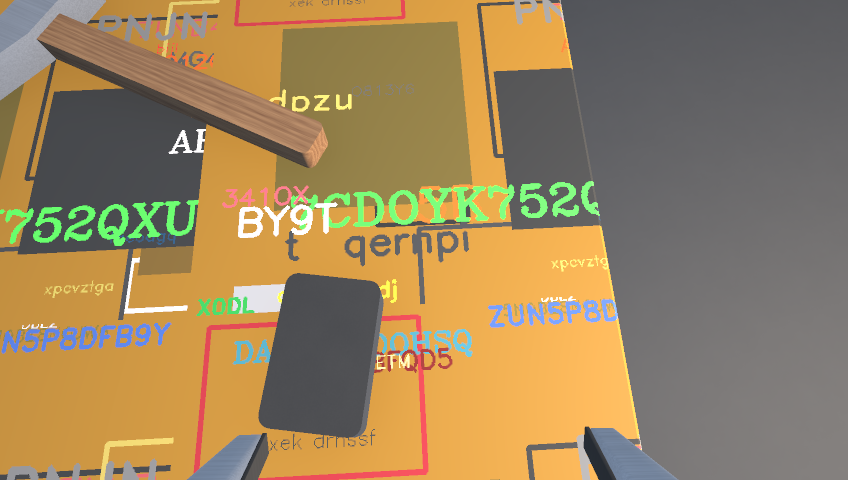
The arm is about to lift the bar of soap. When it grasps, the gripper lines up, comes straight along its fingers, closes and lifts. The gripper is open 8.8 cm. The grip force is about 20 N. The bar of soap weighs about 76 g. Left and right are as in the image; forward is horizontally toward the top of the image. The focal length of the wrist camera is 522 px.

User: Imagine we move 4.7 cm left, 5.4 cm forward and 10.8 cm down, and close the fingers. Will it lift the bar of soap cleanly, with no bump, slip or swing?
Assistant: No.
